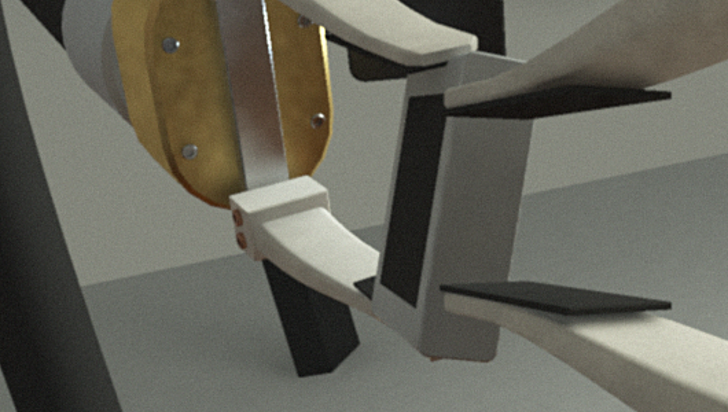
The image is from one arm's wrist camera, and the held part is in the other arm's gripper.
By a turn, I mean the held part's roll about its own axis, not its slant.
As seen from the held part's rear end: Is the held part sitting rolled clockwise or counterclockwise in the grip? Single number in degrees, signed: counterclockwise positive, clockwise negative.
19

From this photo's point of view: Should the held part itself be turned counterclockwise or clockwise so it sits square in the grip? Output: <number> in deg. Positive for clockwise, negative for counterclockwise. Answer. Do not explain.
-19

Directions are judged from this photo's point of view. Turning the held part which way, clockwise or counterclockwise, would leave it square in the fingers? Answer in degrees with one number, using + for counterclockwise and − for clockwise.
19

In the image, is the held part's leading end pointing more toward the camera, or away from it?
Toward

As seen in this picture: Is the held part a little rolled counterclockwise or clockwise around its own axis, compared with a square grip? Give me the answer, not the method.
Clockwise
